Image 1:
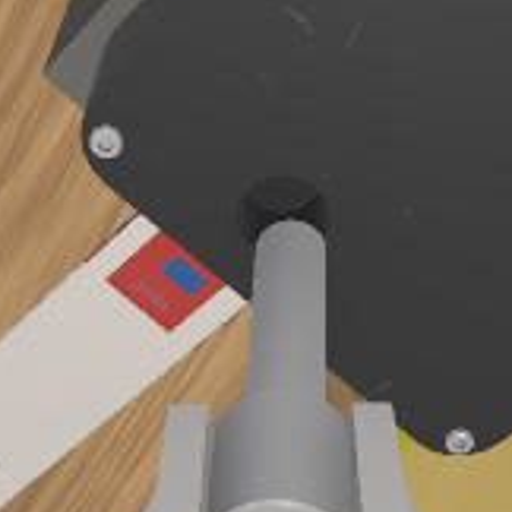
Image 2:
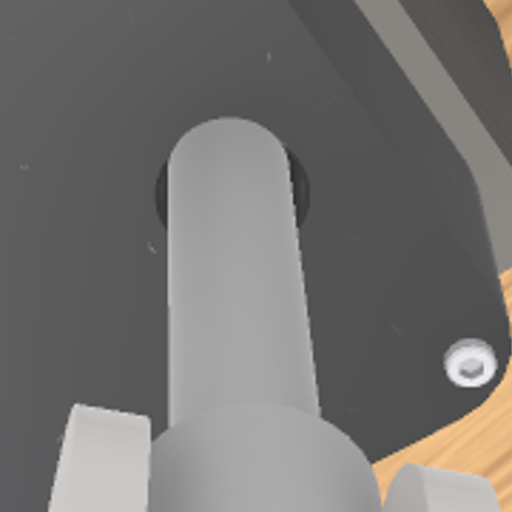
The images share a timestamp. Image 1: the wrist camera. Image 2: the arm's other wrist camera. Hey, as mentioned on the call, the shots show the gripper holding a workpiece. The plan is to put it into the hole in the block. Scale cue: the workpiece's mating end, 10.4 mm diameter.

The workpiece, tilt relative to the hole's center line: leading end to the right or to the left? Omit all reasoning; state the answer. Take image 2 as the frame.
Left

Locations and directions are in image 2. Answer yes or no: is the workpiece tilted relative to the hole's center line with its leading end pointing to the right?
No

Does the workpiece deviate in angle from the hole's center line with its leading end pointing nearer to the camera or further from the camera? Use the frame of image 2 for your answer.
Further

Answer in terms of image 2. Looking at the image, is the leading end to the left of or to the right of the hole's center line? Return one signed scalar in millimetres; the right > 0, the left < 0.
-0.4

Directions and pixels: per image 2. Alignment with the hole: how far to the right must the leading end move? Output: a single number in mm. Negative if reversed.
0.4

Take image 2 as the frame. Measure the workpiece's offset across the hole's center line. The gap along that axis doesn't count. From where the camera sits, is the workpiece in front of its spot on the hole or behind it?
in front

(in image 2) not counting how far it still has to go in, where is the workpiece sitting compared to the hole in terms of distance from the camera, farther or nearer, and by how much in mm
nearer, 4.1 mm
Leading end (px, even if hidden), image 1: x=291, y=247
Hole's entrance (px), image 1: x=282, y=218
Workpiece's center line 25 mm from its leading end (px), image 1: x=286, y=347
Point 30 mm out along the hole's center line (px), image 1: x=282, y=332
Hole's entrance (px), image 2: x=232, y=196
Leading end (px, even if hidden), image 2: x=228, y=165
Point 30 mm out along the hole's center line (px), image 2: x=233, y=417
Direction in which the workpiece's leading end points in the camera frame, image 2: [-0.03, -0.38, 0.93]
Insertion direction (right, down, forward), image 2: [0.00, -0.40, 0.92]
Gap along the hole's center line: 1.6 mm
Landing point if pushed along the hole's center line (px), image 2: x=228, y=155
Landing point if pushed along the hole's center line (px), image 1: x=291, y=241

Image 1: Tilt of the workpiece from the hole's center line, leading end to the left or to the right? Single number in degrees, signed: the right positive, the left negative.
1
